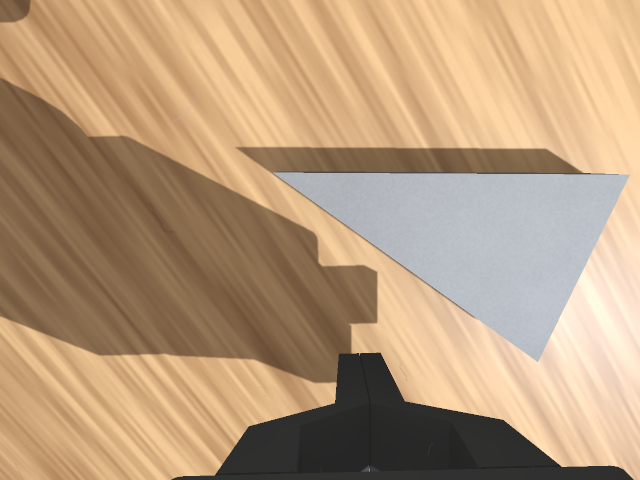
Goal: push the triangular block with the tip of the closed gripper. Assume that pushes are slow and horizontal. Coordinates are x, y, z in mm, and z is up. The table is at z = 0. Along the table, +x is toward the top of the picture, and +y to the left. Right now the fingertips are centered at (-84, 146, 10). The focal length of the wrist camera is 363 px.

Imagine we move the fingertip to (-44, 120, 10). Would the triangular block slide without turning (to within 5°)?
Yes.

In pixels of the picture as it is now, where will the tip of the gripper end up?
(460, 250)

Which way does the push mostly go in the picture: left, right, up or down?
up

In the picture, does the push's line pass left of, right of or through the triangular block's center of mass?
Through it

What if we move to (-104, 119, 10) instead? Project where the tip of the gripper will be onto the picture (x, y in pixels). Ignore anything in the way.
(446, 442)
